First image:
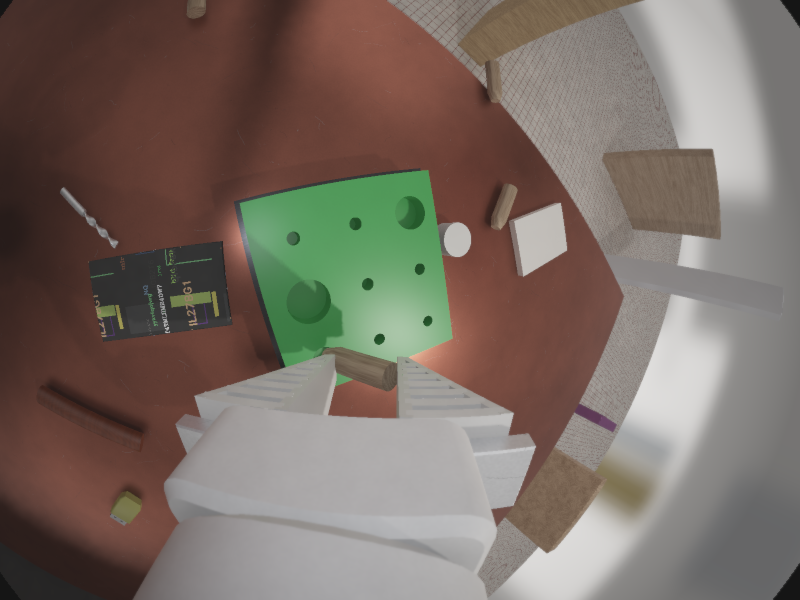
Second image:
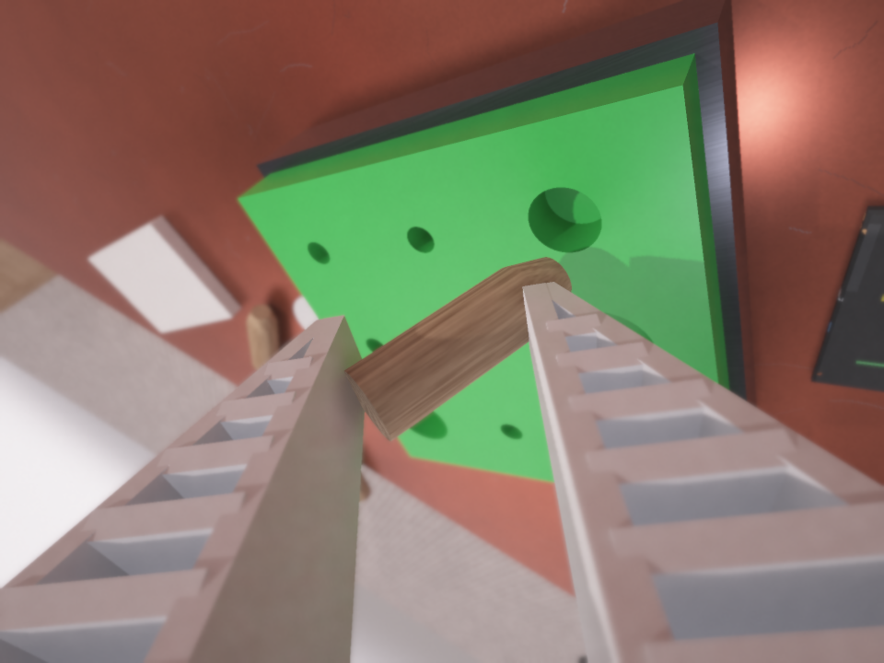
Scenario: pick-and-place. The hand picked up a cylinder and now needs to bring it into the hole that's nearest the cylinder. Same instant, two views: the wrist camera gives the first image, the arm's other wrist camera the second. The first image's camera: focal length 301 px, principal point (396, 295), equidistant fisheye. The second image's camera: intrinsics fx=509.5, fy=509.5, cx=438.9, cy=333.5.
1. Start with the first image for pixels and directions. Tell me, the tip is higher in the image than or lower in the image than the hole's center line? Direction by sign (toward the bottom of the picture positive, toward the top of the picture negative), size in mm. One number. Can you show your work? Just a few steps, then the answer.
Tip at (327, 355), hole at (325, 358)
Gap along the axis ≈ 8.5 mm
Pushed straight in, it lands at (323, 349)
Its miss has a component of 9.6 px toward the top of the picture
Scale that way ≈ 1.91 px/mm
Offset = 9.6 / 1.91 = 5.0 mm
Answer: -5.0

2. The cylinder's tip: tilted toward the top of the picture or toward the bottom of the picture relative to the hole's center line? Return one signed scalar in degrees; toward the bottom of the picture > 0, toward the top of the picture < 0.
+1

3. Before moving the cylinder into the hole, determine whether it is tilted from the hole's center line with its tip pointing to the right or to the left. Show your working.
Tip at (327, 355)
30 mm back along its center line: (379, 373)
If it were straight, that would be at (347, 385)
The difference has a component of 35.9 px to the right
At about 2.52 px/mm, that's 35.9 / 2.52 = 14.2 mm
Its tail end leans asin(14.2 / 30) = 28° that way, so its tip points to the left
Answer: left
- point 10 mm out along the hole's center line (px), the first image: (330, 366)
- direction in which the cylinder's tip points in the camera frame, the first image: [-0.82, -0.10, 0.57]
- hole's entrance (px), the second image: (563, 221)
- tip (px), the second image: (554, 277)
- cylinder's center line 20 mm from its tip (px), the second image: (455, 345)
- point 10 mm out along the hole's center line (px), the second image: (545, 256)
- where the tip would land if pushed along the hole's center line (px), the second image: (569, 247)

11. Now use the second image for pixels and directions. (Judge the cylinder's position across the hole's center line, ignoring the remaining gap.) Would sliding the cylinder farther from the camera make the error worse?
Yes

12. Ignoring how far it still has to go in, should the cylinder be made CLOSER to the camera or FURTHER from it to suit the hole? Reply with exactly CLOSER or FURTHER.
CLOSER
